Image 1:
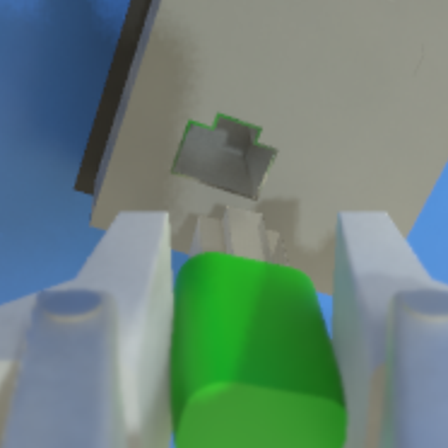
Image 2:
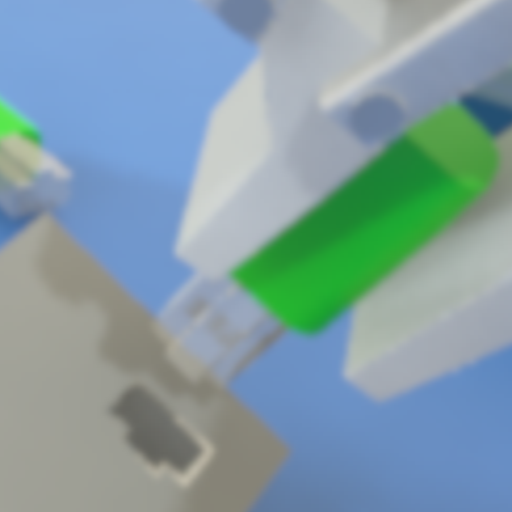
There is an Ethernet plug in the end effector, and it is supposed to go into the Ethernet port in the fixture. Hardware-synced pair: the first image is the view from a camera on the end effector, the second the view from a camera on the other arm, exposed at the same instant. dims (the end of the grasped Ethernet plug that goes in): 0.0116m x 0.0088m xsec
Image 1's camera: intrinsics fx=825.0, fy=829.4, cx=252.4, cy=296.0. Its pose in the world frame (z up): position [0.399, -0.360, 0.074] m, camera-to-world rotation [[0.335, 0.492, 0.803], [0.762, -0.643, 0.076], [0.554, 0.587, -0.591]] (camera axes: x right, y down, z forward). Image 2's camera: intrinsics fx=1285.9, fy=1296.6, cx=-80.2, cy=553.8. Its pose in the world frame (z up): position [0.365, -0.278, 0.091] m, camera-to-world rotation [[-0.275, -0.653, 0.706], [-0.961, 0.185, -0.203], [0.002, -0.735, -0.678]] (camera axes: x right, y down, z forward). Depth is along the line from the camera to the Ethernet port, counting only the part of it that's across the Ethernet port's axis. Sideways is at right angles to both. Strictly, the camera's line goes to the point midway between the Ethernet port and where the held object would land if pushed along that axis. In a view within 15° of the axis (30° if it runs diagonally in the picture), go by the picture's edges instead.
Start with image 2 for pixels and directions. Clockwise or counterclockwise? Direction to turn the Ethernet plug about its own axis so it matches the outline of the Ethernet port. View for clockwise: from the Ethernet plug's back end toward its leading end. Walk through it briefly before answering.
Across its leading end, its midline runs from [159, 315] to [228, 376]
Matched to the Ethernet port, that would run from [161, 313] to [226, 378]
So it's rolled about 6° counterclockwise
Answer: clockwise

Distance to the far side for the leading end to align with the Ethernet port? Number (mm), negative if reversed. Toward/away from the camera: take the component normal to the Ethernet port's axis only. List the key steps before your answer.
Image 2: leading end at [194, 346], Ethernet port at [160, 431]
Image 1: leading end at [233, 244], Ethernet port at [224, 161]
Let g be the gap along the axis, d the offset away from image 2's camera, and s the offset downward in image 2
s ≈ -4.8 mm
In image 2 it looks 10.2 mm out along the axis: 0.75 g + 0.66 d + 0.01 s = 10.2
In image 1 it looks -0.8 mm across the axis (right is positive): -0.55 d - 0.83 s = -0.8
Solving: g = 6.0 mm, d = 8.7 mm
Answer: -8.7
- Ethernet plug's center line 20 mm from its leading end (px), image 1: [245, 321]
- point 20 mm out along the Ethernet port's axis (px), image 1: [236, 227]
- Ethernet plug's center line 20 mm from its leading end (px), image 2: [298, 248]
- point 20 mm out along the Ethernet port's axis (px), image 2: [260, 338]
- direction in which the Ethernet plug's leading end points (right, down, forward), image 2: [-0.43, 0.43, 0.80]
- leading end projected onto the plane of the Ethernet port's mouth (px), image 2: [166, 373]
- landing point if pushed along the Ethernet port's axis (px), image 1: [230, 224]
